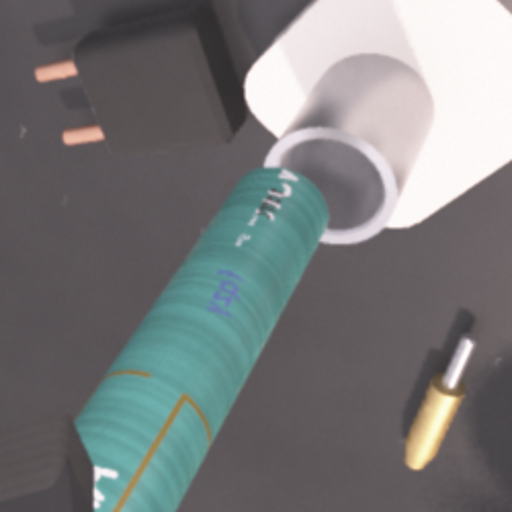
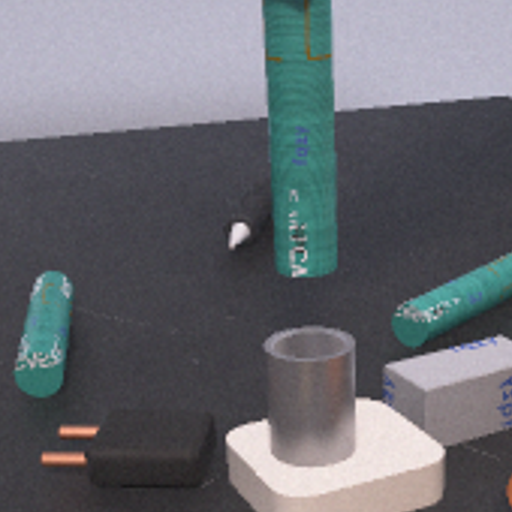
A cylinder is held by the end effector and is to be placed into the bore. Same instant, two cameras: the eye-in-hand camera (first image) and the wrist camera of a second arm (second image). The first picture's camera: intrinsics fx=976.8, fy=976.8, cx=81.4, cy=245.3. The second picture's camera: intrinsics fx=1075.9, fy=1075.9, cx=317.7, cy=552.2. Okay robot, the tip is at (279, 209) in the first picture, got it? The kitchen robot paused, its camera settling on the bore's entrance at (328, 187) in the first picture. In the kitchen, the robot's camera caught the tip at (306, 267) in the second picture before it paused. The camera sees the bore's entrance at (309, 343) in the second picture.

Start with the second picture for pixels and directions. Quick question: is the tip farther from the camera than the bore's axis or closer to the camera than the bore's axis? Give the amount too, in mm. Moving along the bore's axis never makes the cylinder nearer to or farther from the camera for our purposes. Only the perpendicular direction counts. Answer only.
7.5 mm farther
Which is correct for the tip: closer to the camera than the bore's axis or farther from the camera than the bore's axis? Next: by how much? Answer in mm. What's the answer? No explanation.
7.5 mm farther
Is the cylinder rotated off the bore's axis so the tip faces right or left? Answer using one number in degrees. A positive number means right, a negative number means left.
0
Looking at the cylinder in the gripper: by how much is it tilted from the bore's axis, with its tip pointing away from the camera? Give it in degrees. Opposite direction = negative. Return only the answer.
0
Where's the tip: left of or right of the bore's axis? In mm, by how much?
0.0 mm
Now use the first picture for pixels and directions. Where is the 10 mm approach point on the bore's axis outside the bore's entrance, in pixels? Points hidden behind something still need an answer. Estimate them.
(312, 215)
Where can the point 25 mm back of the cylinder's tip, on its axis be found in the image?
(228, 293)
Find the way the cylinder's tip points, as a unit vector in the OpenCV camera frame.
[0.46, -0.55, 0.69]
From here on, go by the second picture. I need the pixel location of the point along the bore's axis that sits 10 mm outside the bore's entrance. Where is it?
(308, 309)
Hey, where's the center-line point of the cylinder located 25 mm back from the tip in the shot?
(303, 175)
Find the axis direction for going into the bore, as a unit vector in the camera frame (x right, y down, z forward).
[0.03, 0.84, 0.54]
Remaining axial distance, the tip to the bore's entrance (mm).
19.8 mm
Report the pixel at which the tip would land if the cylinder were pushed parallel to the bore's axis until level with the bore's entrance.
(309, 333)
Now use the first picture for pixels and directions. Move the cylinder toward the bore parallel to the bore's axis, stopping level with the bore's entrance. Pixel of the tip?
(313, 154)
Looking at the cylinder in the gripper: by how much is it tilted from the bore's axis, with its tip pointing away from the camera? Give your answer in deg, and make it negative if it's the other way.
0
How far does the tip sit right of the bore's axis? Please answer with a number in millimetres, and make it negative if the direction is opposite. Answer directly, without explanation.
-5.6
